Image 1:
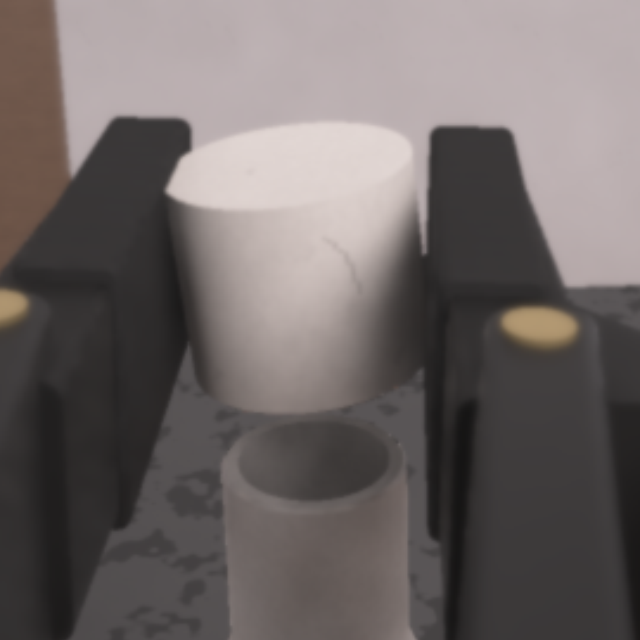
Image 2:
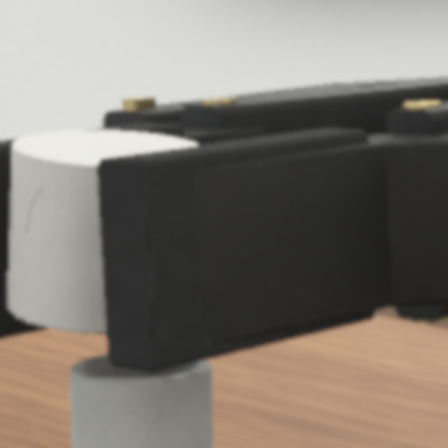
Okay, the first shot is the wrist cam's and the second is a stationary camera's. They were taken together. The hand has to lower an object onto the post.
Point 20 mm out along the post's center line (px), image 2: (135, 190)
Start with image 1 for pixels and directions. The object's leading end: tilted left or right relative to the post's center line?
Right
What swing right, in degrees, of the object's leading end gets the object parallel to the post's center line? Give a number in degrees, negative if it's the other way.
-5
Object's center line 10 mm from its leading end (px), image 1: (299, 252)
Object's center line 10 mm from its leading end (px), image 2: (108, 221)
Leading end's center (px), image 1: (314, 356)
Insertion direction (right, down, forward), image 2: [0.01, 0.99, 0.15]
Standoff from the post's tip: 7.3 mm
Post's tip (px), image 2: (140, 365)
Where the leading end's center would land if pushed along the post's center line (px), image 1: (316, 428)
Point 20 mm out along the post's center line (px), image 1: (306, 245)
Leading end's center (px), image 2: (104, 309)
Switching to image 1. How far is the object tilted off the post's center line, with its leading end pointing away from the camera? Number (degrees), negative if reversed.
0
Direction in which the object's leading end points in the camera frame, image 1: [0.12, 0.95, 0.30]
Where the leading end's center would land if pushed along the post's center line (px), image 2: (106, 373)
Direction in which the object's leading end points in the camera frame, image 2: [-0.06, 0.98, 0.21]
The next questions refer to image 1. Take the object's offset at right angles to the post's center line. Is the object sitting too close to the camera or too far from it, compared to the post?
Too far
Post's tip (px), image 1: (314, 459)
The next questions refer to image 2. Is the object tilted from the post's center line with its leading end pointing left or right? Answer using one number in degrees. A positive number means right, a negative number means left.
-4
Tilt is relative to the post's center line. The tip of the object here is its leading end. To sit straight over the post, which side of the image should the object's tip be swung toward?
Right
